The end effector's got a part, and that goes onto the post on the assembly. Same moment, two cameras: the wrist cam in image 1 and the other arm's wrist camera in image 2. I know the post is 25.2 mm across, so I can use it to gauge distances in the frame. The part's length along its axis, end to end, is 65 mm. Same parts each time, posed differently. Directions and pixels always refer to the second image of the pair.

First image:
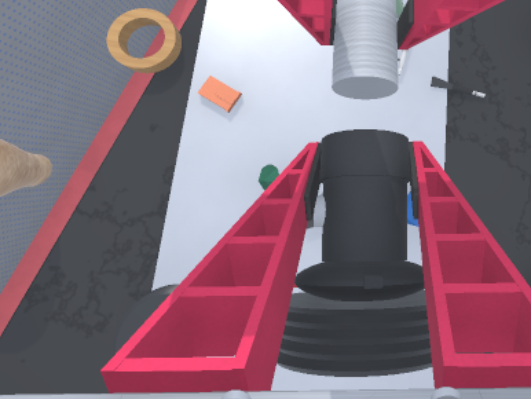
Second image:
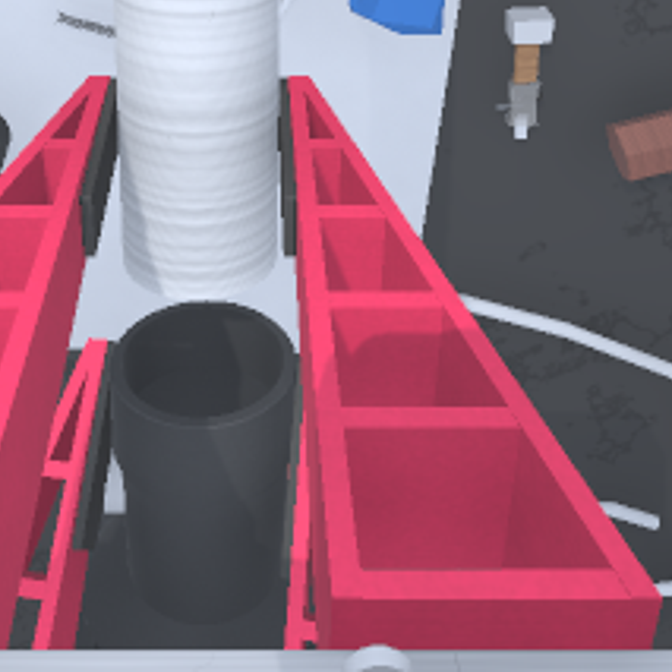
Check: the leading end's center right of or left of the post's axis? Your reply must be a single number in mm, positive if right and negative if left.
0.3
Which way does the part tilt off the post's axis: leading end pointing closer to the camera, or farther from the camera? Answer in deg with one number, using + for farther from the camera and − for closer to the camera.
0
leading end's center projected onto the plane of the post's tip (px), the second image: [202, 252]

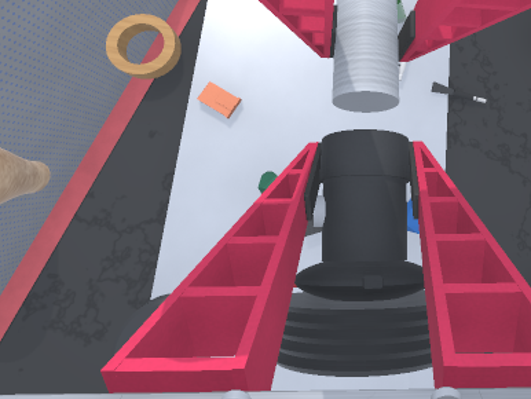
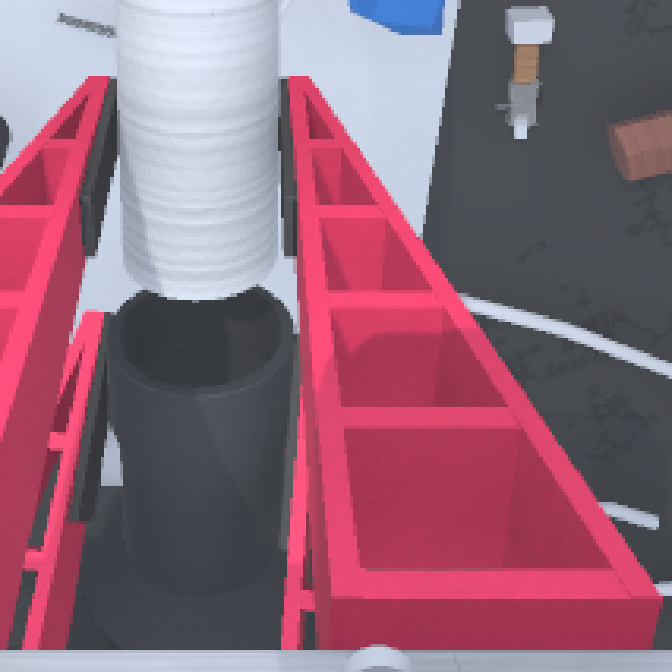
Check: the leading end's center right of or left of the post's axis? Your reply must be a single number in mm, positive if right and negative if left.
0.0
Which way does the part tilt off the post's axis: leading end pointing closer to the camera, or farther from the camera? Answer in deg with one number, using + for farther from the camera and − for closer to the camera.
0
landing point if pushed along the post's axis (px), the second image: [200, 252]

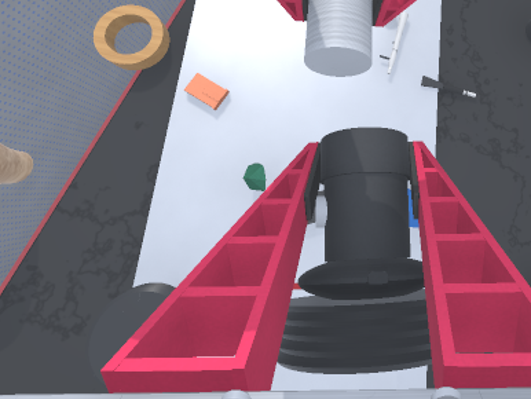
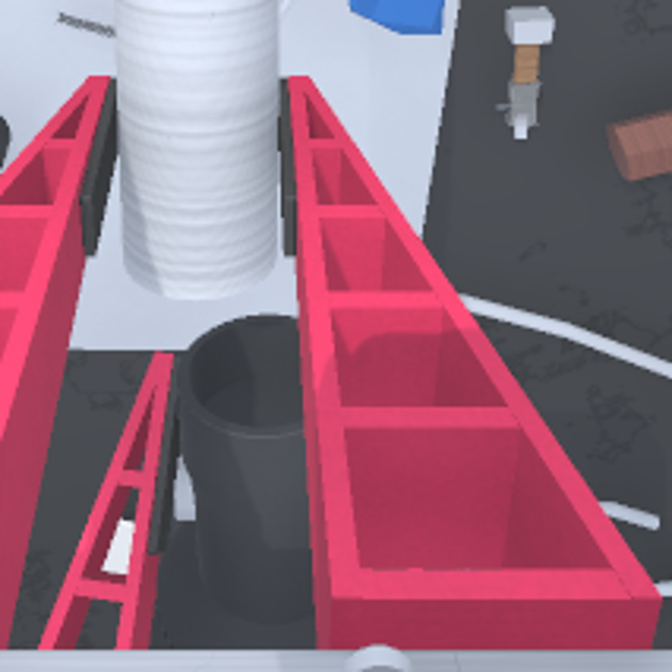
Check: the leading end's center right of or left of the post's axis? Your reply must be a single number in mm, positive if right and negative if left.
10.9
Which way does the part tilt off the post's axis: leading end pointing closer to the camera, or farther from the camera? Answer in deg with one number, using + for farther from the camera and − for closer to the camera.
0
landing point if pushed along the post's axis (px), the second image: [266, 230]

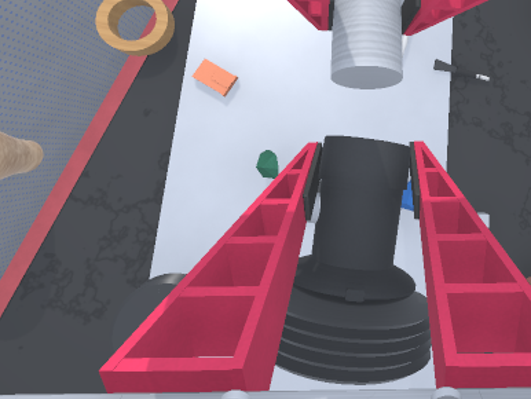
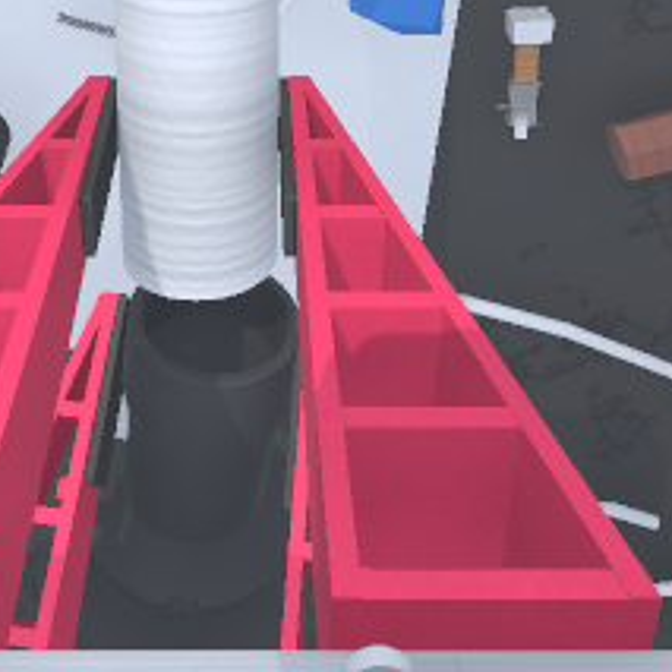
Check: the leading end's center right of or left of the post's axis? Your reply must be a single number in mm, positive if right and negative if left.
2.4
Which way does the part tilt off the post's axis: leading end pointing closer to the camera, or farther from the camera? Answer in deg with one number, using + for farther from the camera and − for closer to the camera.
-7
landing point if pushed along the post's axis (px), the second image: [214, 213]

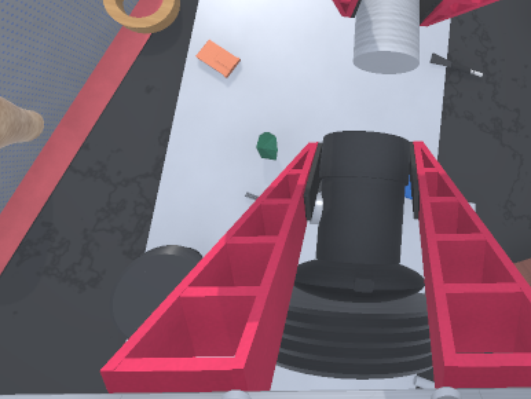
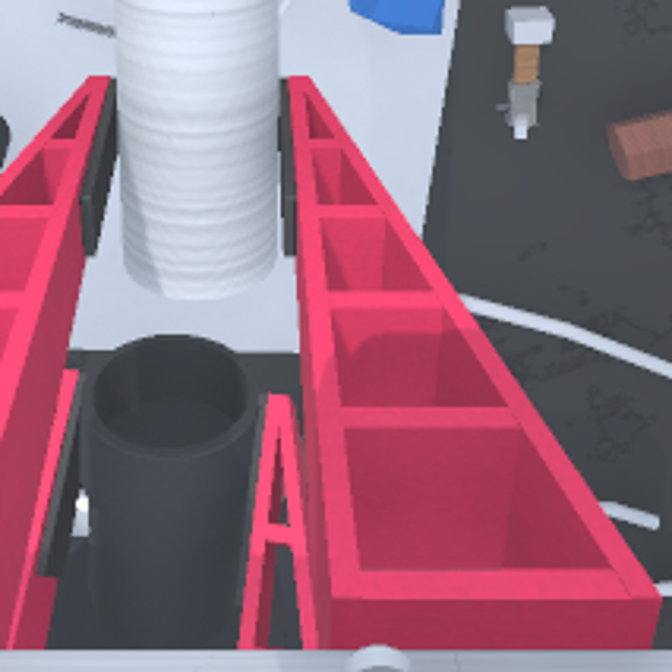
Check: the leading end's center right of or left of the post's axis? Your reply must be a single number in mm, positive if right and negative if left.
-5.3
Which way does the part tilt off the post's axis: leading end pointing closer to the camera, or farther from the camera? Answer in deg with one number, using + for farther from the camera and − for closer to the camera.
1
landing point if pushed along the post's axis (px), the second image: [168, 240]
